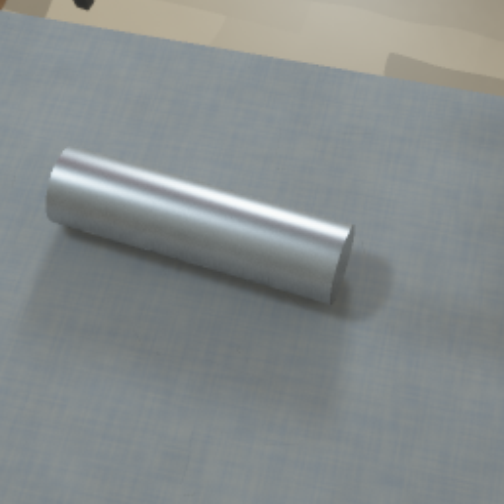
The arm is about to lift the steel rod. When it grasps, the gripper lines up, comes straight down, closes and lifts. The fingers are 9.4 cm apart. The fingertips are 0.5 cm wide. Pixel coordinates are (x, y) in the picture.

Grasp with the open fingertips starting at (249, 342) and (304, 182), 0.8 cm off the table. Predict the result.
It swings in the fingers, since they grip too far from its center of mass.
